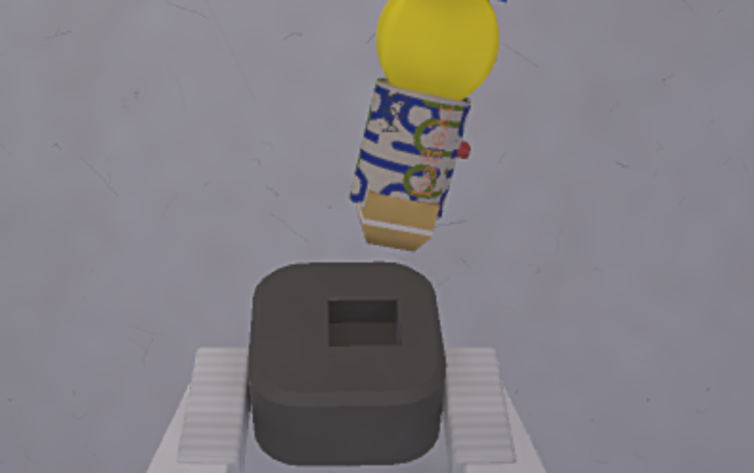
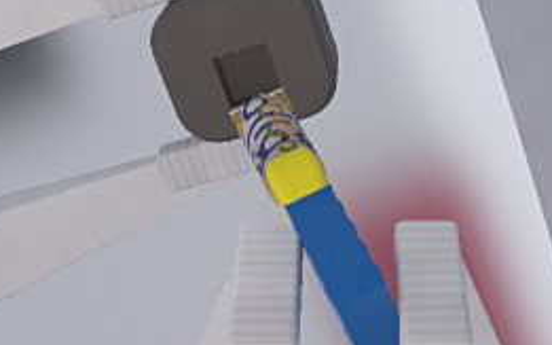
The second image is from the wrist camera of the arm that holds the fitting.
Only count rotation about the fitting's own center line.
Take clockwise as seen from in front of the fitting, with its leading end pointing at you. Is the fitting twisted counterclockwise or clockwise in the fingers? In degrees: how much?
18 degrees clockwise
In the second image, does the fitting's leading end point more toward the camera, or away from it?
Away
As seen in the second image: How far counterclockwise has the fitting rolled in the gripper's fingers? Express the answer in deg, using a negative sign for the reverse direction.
18
